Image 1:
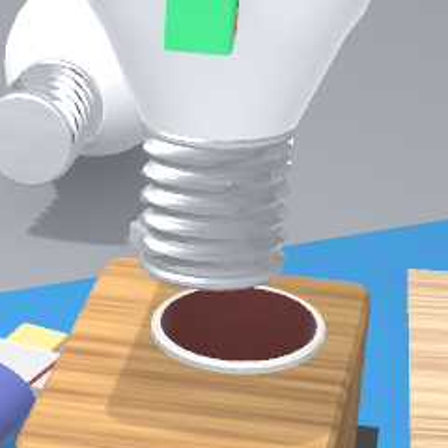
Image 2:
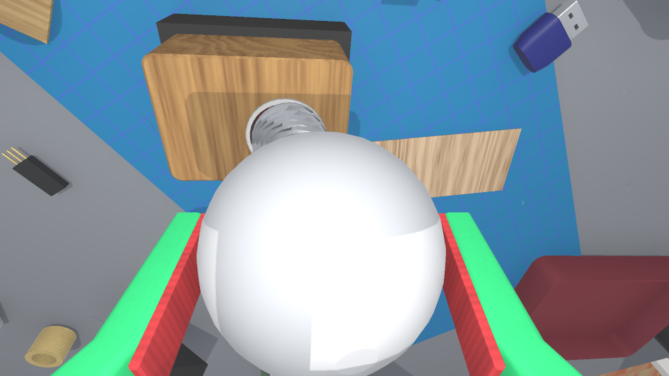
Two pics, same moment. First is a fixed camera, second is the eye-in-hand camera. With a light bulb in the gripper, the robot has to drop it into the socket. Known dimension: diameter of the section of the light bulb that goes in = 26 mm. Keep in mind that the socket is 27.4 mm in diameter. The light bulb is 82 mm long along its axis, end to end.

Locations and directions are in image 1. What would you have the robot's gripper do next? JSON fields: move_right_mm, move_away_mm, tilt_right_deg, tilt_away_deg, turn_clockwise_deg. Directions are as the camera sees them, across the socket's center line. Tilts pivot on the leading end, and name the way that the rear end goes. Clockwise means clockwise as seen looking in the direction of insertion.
{"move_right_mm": 5.4, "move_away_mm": -1.9, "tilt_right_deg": 0, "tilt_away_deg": -8, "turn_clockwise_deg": 0}
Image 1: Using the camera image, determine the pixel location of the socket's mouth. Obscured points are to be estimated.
[238, 322]
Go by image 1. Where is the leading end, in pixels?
[210, 267]
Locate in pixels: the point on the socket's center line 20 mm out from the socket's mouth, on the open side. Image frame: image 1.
[244, 218]
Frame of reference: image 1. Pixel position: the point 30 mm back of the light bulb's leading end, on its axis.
[220, 95]
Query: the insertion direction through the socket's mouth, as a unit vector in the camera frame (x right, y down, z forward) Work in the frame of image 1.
[0.01, 0.81, 0.58]
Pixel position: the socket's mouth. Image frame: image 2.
[286, 138]
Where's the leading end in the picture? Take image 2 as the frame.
[288, 136]
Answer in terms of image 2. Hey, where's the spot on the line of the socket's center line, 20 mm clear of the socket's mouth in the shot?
[285, 165]
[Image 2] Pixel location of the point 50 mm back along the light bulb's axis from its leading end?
[316, 229]
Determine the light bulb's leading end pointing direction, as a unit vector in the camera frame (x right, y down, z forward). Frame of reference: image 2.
[-0.24, -0.56, 0.79]
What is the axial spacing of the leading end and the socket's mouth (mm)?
9.6 mm
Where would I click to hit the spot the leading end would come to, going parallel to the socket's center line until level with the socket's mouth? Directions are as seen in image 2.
[288, 124]
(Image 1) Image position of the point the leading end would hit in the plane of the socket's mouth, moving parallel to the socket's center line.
[208, 316]
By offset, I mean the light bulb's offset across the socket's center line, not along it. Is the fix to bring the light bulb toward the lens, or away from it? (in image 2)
Away from the lens, 5.6 mm.
